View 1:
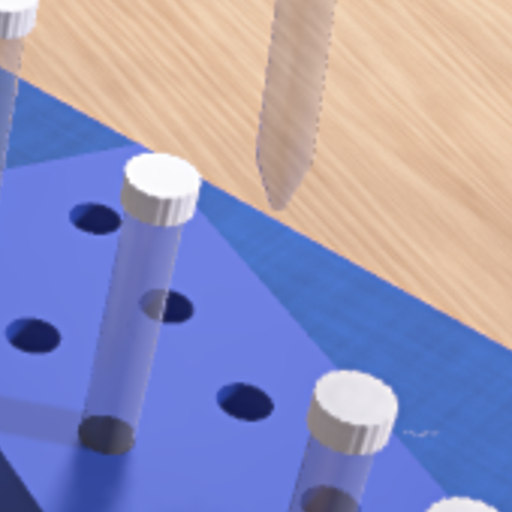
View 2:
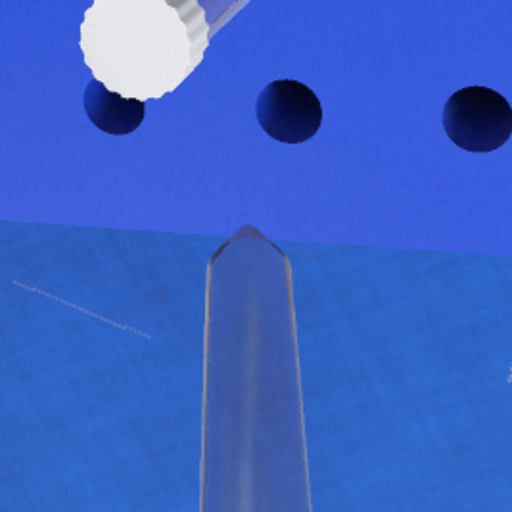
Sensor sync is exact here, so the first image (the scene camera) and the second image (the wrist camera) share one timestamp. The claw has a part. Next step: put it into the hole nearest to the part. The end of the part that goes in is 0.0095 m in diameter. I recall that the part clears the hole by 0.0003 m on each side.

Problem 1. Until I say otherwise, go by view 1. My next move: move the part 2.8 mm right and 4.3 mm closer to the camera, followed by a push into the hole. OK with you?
No. Swing the part's tail end 6.2 degrees right and 16.9 degrees closer to the camera, pivoting on its leading end. Then make that move, and push it straight in.
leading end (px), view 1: [277, 208]
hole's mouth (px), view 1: [244, 401]
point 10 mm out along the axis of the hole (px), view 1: [256, 358]
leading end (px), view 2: [247, 233]
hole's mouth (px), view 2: [288, 111]
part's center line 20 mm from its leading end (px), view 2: [250, 336]
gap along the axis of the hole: 38.6 mm
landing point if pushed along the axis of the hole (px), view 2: [322, 116]
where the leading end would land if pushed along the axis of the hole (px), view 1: [232, 383]
